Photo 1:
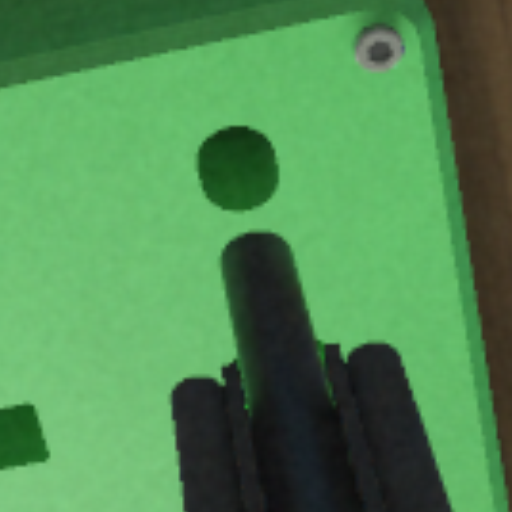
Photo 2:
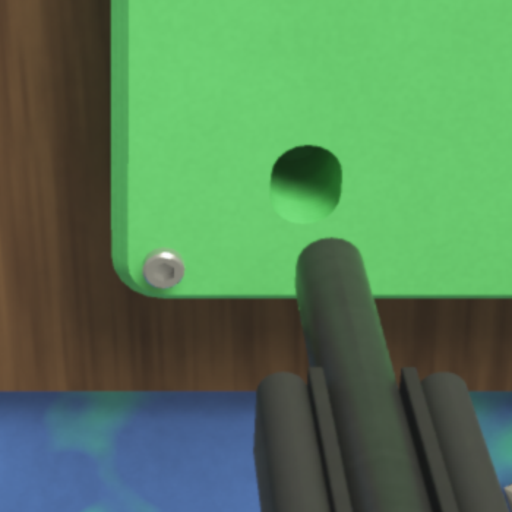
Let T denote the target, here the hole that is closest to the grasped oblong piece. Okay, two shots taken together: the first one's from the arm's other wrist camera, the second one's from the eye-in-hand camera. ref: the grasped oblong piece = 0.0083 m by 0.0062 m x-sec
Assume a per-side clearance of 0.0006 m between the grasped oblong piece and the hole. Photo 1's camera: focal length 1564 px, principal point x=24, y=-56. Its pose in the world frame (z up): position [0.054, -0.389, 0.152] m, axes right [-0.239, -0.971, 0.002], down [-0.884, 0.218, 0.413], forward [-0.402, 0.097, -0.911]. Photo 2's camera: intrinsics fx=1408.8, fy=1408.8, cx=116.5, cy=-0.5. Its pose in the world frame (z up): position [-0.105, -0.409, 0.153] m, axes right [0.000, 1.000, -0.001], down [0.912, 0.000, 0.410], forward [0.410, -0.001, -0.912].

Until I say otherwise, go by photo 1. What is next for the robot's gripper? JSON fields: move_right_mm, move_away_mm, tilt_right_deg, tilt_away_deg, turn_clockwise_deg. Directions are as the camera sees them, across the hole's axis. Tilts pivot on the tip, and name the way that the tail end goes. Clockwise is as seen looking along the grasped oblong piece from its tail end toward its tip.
{"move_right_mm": 0.2, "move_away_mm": 0.1, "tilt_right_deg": 0, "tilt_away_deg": 0, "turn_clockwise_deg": 0}
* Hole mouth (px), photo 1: x=238, y=169
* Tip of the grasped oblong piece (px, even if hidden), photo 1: x=258, y=268
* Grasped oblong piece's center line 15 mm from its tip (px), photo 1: x=286, y=388
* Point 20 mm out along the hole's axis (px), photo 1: x=269, y=302
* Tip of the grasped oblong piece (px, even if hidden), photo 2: x=328, y=272
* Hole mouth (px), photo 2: x=305, y=184
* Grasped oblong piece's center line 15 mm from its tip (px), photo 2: x=352, y=377
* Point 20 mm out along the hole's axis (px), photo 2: x=332, y=302
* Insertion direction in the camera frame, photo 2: [0.00, -0.41, 0.91]
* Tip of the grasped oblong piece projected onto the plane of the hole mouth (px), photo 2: x=308, y=185
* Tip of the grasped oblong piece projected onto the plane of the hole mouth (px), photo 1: x=235, y=169
